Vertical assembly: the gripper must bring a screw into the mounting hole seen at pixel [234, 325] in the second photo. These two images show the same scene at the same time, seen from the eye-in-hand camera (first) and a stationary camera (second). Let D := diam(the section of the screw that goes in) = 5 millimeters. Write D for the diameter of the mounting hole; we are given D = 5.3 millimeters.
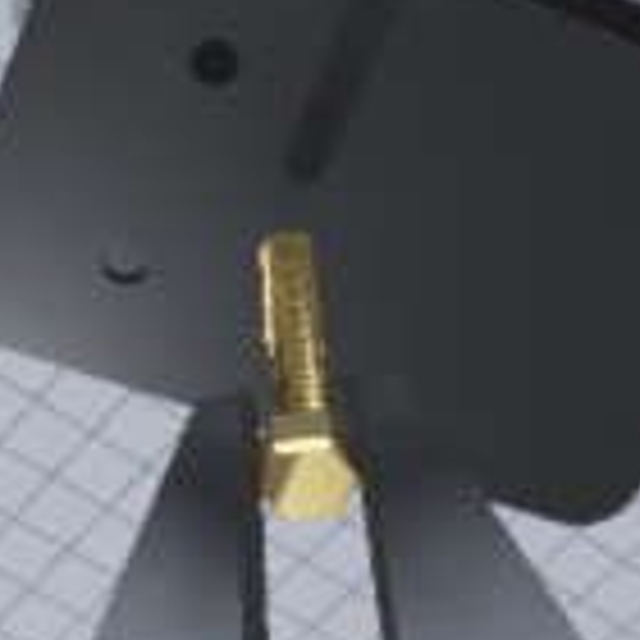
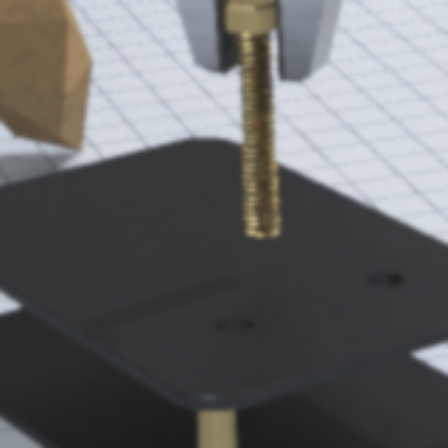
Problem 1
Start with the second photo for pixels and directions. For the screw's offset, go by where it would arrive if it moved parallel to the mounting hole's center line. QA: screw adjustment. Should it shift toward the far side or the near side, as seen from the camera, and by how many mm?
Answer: Near side, 19.6 mm

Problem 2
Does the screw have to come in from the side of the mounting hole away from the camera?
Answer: Yes

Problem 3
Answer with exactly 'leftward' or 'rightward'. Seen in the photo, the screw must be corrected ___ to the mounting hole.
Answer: leftward

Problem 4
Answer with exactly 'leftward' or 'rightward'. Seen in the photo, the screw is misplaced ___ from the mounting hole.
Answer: rightward

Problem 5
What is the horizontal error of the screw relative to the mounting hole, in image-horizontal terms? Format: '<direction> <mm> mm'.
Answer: right 4.6 mm
